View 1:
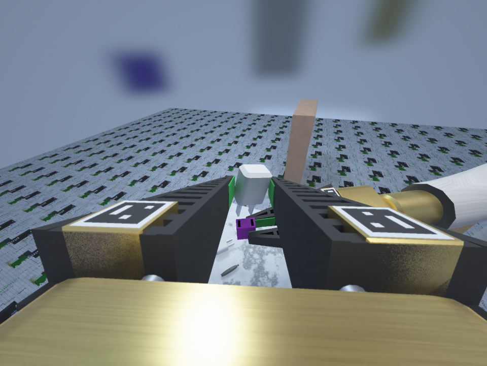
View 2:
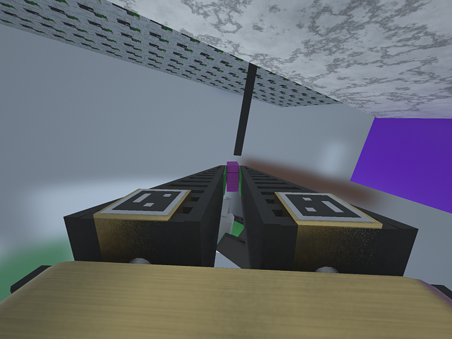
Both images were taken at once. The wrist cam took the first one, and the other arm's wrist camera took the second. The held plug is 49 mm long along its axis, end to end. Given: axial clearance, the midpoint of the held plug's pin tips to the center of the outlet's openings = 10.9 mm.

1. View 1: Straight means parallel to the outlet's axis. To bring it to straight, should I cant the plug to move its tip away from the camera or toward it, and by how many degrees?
Tip away from the camera, 12°

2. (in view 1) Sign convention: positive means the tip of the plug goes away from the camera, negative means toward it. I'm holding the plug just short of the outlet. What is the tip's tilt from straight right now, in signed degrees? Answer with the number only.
-12

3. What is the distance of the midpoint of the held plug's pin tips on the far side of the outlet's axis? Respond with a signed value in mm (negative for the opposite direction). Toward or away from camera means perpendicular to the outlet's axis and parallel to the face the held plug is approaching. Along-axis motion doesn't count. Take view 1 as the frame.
+3

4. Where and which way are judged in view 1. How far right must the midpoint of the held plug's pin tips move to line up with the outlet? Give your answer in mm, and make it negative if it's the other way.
+2

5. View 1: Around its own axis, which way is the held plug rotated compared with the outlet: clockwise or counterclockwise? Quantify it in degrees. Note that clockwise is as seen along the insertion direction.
13° counterclockwise

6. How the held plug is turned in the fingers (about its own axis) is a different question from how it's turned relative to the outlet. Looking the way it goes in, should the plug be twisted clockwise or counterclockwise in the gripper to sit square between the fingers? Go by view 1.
It should be twisted clockwise in the gripper.

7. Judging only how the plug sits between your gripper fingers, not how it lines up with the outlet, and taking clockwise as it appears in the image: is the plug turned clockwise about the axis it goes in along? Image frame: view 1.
No

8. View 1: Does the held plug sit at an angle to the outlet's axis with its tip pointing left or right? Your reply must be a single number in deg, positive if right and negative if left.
-12

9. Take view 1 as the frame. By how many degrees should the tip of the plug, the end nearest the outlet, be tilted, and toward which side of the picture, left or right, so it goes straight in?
12° to the right

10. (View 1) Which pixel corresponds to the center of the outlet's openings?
[245, 222]

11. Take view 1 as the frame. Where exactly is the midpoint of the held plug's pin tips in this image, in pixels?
[243, 213]

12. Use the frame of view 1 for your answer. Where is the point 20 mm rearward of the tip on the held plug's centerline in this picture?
[248, 197]

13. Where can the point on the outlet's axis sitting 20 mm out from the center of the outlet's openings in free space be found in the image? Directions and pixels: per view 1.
[245, 211]

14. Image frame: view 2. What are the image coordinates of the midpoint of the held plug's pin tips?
[228, 198]

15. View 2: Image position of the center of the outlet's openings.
[232, 188]

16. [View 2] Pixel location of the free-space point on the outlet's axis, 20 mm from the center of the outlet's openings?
[231, 207]

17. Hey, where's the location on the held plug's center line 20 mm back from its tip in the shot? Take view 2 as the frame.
[224, 218]

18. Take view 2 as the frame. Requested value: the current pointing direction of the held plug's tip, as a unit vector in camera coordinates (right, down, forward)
[0.19, -0.98, -0.01]

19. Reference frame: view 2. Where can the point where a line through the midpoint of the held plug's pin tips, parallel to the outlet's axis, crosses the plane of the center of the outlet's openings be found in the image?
[228, 187]

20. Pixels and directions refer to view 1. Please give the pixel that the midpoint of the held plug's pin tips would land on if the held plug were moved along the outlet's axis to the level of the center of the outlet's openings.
[243, 219]

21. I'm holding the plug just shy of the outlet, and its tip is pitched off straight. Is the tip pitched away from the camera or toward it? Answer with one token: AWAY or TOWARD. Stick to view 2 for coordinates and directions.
AWAY

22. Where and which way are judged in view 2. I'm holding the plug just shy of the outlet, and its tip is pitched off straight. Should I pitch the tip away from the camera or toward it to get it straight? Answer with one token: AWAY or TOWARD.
TOWARD

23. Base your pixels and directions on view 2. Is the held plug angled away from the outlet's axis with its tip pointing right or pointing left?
right

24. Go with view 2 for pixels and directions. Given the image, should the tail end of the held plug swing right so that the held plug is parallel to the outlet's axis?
yes
